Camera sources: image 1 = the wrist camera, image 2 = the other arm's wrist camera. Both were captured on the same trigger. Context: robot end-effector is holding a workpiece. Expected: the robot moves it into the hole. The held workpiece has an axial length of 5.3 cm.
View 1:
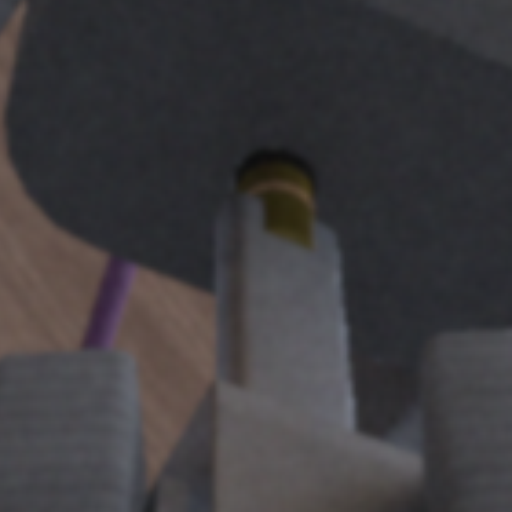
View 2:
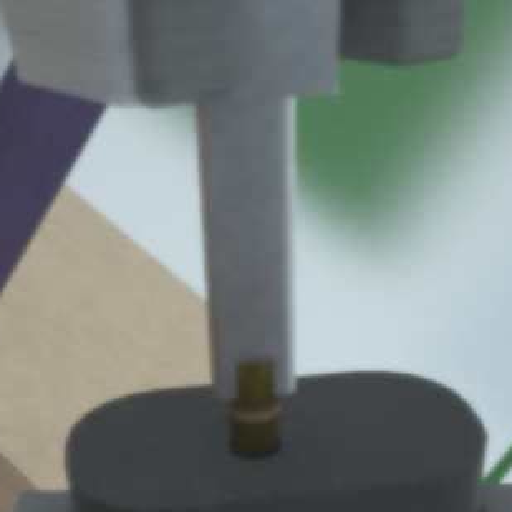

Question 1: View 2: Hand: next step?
It's lined up and straight, so guide it straight in.
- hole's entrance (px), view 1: [273, 184]
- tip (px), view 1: [273, 186]
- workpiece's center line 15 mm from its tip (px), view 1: [281, 348]
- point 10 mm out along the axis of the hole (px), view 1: [278, 287]
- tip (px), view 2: [255, 442]
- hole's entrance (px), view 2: [255, 444]
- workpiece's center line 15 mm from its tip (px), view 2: [248, 250]
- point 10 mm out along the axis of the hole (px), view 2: [251, 322]
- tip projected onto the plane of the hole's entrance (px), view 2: [255, 444]
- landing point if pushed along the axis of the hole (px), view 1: [273, 184]
